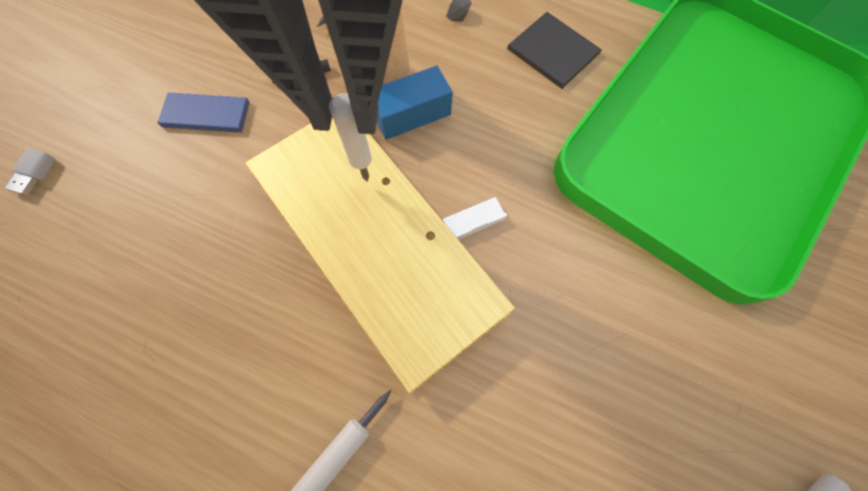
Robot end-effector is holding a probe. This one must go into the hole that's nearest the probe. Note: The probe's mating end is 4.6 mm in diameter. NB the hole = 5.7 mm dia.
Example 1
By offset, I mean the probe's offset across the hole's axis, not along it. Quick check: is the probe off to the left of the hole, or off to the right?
It's off to the left.
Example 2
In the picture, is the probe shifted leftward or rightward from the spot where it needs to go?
It's shifted leftward.
